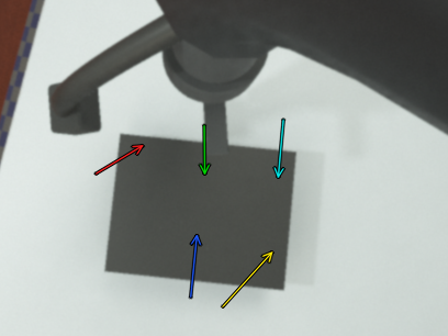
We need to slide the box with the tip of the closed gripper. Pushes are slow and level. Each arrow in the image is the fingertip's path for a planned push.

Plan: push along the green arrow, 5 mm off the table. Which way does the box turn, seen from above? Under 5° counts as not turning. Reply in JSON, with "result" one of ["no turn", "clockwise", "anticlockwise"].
{"result": "no turn"}
